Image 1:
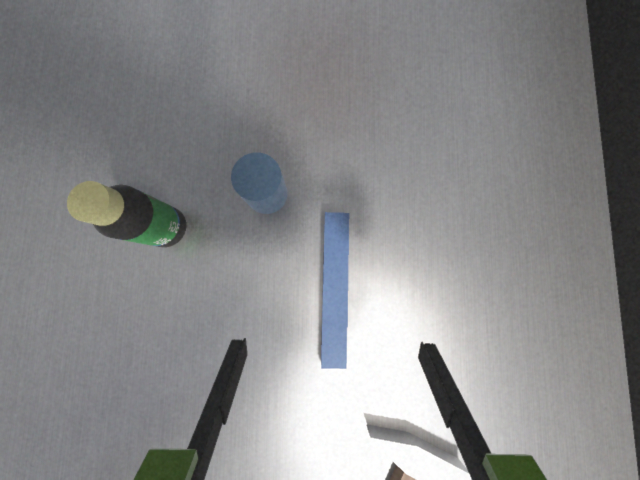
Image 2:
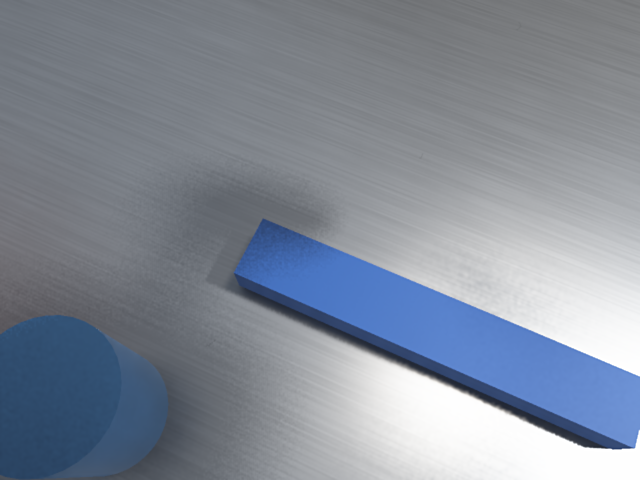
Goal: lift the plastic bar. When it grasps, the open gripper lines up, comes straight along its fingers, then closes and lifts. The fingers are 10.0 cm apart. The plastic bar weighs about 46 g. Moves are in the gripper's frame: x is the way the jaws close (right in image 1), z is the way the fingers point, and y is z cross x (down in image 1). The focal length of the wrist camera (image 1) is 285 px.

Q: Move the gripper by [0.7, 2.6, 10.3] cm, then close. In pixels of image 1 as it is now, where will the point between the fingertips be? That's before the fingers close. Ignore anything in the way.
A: [334, 289]

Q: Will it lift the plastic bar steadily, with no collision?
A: Yes.
